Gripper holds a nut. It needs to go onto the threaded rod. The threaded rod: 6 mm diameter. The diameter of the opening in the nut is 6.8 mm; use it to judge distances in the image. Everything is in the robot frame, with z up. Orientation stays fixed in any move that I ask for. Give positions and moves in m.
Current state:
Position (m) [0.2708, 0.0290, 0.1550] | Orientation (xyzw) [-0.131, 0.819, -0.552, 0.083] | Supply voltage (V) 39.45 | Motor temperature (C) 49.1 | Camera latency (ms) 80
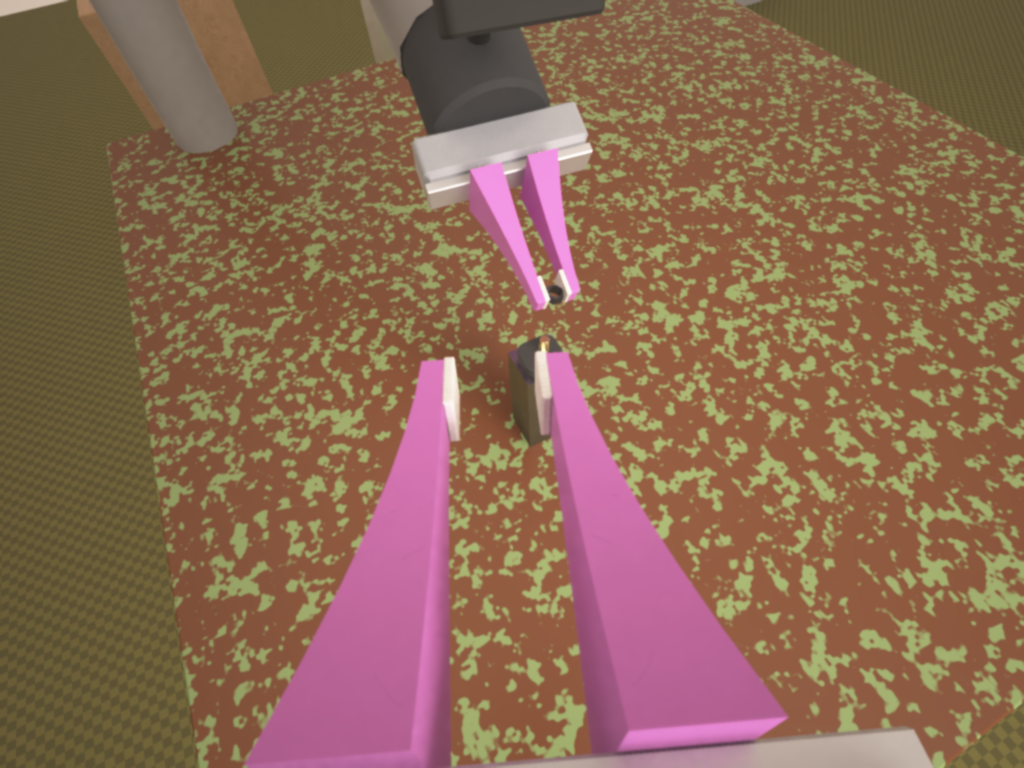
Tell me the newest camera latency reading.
80 ms
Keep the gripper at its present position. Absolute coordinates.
[0.2708, 0.0290, 0.1550]
